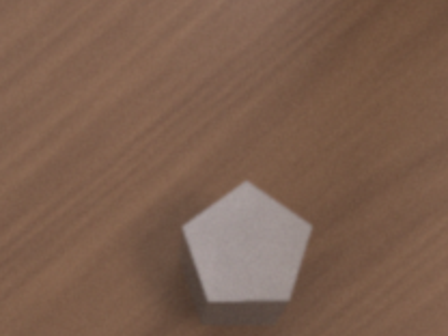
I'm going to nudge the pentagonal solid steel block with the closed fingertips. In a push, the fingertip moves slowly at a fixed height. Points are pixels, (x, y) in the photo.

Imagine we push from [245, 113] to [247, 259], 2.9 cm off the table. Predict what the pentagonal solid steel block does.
It slides along with almost no turn.

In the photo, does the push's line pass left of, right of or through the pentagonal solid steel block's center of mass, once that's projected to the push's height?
Through it

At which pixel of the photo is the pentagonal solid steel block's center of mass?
[242, 261]
